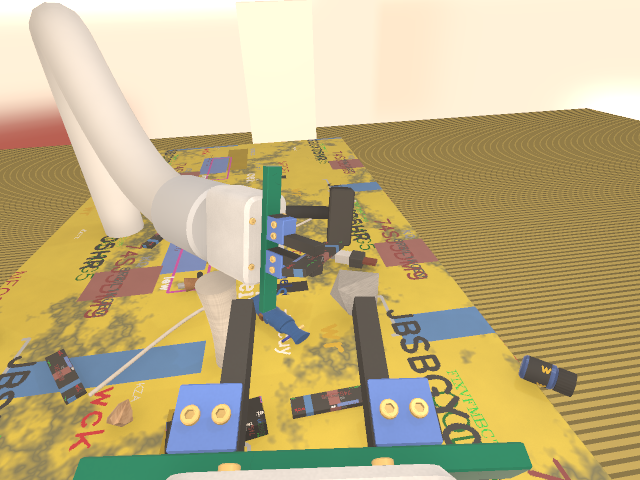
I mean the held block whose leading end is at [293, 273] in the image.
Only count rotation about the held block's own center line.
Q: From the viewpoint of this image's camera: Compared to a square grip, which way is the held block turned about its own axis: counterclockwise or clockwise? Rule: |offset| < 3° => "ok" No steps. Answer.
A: counterclockwise
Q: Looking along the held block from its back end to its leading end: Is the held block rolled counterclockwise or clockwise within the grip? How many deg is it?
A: clockwise, 11°
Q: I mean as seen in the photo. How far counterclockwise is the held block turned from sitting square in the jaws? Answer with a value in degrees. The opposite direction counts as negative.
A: 11
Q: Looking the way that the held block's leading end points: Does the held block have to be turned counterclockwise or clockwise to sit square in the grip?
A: counterclockwise
